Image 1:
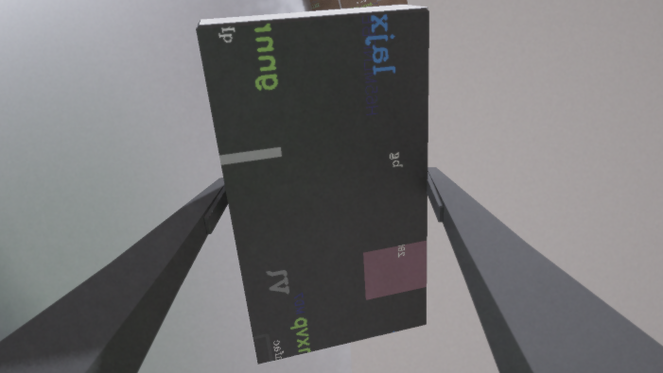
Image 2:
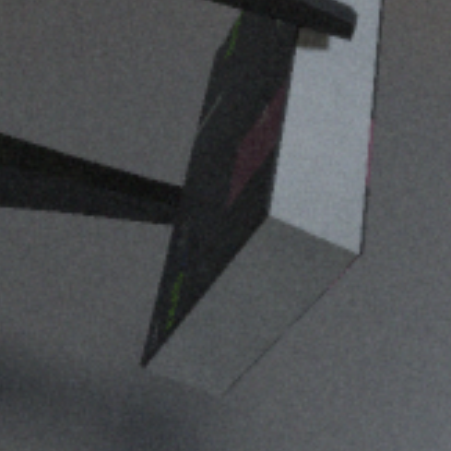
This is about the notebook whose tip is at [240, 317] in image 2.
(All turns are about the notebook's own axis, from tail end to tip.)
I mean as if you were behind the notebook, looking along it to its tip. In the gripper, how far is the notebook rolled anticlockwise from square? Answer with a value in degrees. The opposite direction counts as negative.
14

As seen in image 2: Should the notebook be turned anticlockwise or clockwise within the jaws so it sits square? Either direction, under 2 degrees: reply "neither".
anticlockwise

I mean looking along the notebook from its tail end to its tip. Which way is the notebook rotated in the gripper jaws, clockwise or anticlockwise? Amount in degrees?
anticlockwise, 14 degrees
